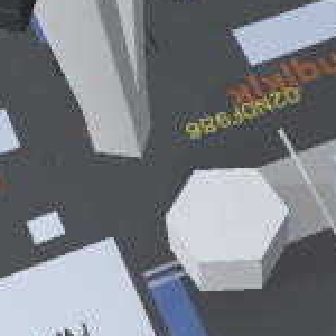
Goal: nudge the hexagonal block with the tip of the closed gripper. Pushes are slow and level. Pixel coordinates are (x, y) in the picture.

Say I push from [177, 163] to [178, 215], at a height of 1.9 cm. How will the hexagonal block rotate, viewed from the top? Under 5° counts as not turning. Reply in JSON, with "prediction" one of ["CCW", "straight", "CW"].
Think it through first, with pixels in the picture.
In the picture, it goes mostly down.
The center of mass is at [228, 229]. Projected to the push's height, it's at [227, 222].
The push's line passes left of the center of mass.
Pushing down, left of the center of mass, turns it counterclockwise.
Answer: {"prediction": "CCW"}
